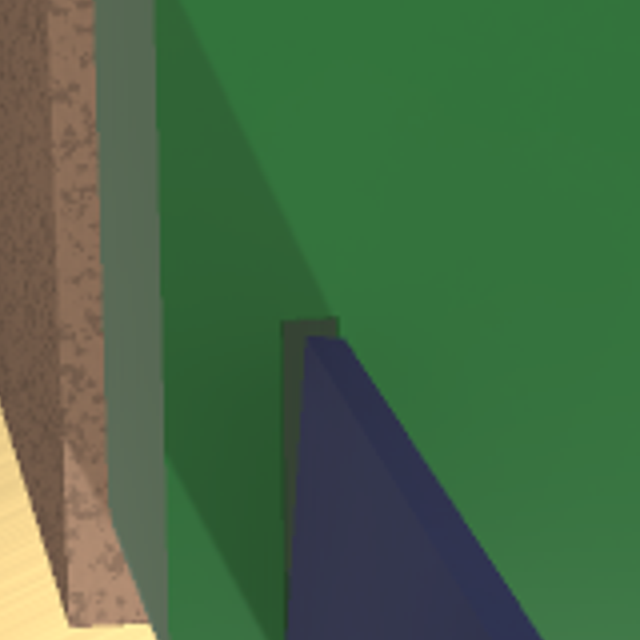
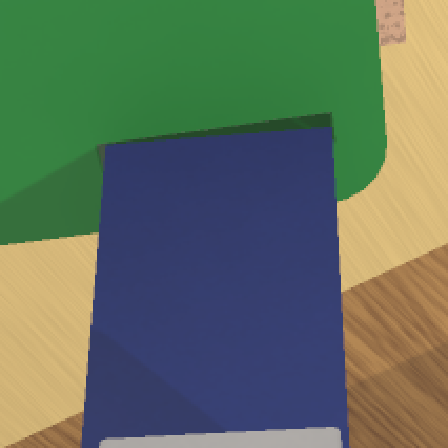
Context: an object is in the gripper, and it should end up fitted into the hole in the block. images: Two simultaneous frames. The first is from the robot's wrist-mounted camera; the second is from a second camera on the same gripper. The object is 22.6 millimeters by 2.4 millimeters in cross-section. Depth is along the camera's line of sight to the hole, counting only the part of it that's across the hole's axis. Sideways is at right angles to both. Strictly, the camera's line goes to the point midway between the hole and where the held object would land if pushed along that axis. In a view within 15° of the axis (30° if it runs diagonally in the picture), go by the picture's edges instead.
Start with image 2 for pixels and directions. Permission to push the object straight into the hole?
No. Roll the object 4° counterclockwise, as seen from its tail end. Then guide it straight in.
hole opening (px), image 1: [311, 499]
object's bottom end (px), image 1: [312, 507]
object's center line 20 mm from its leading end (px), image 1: [372, 623]
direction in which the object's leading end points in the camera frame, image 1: [0.02, -0.31, 0.95]
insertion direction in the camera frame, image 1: [0.00, -0.30, 0.95]
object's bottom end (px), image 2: [218, 144]
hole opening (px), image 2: [214, 143]
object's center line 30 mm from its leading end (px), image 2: [215, 360]
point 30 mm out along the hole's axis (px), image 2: [208, 353]
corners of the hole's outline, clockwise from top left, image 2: [96, 145], [330, 113], [333, 141], [103, 172]
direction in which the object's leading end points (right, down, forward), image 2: [0.04, -0.80, 0.60]
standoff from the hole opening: 0.2 mm
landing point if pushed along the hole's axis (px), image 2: [218, 143]
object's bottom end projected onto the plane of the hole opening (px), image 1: [312, 506]
